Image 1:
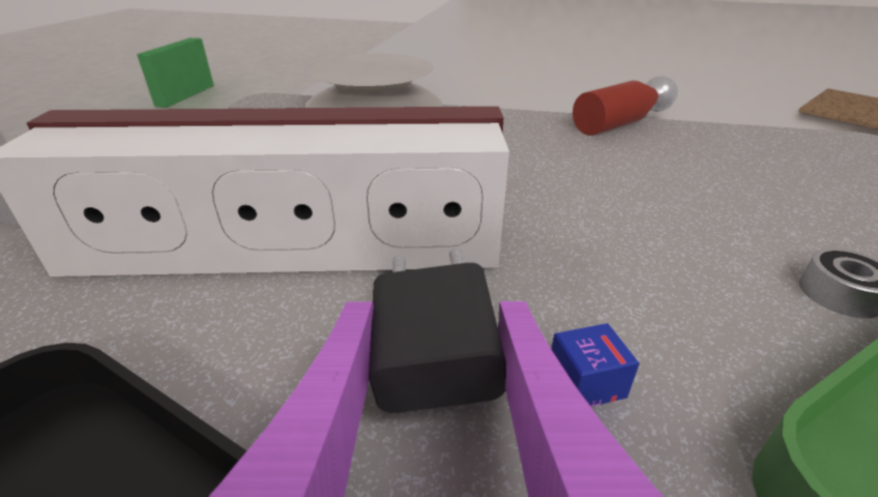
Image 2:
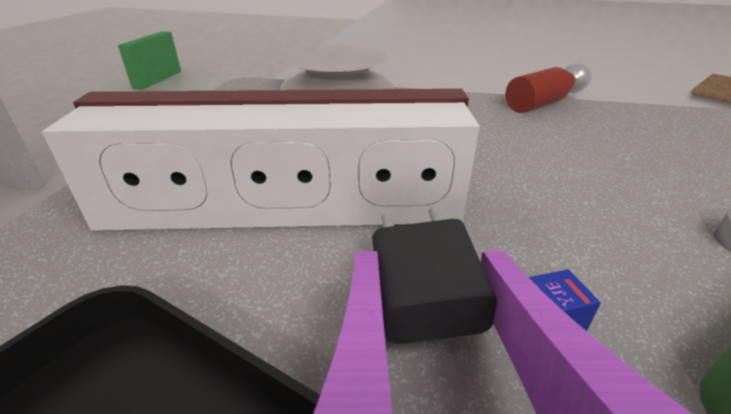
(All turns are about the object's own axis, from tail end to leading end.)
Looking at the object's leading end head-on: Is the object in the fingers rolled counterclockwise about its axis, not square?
No

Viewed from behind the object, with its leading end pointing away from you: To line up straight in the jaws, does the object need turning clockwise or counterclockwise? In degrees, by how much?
Clockwise, 6.0°
